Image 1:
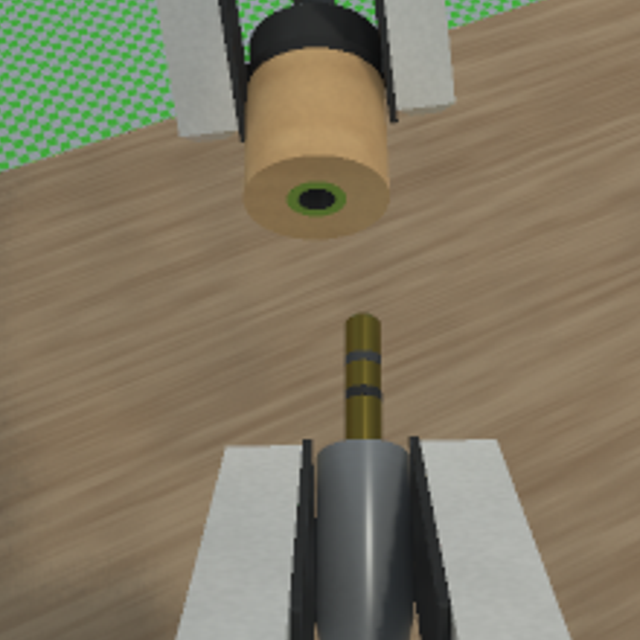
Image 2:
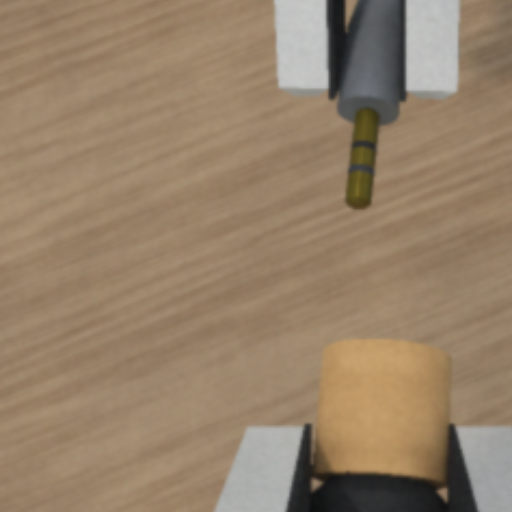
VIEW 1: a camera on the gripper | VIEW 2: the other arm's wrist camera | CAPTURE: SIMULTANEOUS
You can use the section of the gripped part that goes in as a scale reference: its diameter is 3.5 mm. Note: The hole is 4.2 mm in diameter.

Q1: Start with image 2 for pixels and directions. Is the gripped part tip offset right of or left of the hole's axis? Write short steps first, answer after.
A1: Tip at (357, 206), hole at (387, 355)
Gap along the axis ≈ 17.9 mm
Pushed straight in, it lands at (347, 343)
Its miss has a component of 40.7 px left
Scale that way ≈ 8.09 px/mm
Offset = 40.7 / 8.09 = 5.0 mm
Answer: Left
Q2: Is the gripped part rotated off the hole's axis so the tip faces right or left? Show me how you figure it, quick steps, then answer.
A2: Tip at (357, 206)
30 mm back along its center line: (378, 14)
If it were straight, that would be at (372, 12)
The difference has a component of 5.9 px right
At about 6.95 px/mm, that's 5.9 / 6.95 = 0.8 mm
Its back end leans asin(0.8 / 30) = 2° that way, so its tip points left
Answer: Left
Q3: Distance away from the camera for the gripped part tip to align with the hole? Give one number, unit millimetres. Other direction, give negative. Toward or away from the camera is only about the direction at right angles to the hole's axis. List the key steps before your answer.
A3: Image 2: tip at (357, 206), hole at (387, 355)
Image 1: tip at (362, 318), hole at (316, 199)
Let g be the gap along the axis, d the offset away from image 2's camera, and s the offset to the right in image 2
s ≈ -5.0 mm
In image 2 it looks 18.6 mm out along the axis: 0.97 g - 0.23 d = 18.6
In image 1 it looks 11.6 mm out along the axis: 0.82 g + 0.56 d + 0.07 s = 11.6
Solving: g = 18.0 mm, d = -5.0 mm
Answer: 5.0
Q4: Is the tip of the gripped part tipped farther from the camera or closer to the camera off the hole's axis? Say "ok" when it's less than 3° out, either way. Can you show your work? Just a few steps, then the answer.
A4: Tip at (357, 206)
30 mm back along its center line: (378, 14)
If it were straight, that would be at (372, 12)
The difference has a component of 2.2 px farther from the camera
At about 3.81 px/mm, that's 2.2 / 3.81 = 0.6 mm
Its back end leans asin(0.6 / 30) = 1° that way, so its tip points closer to the camera
Answer: ok
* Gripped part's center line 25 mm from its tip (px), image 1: (363, 585)
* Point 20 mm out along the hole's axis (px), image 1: (317, 366)
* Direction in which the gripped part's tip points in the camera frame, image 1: [0.00, -0.73, 0.68]
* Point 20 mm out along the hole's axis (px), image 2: (395, 207)
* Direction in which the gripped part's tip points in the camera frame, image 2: [-0.09, 0.87, -0.48]
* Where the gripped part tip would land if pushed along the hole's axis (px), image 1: (357, 169)
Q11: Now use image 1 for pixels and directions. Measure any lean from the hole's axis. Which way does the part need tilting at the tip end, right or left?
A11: Left
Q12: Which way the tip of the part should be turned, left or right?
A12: It should be turned to the left.
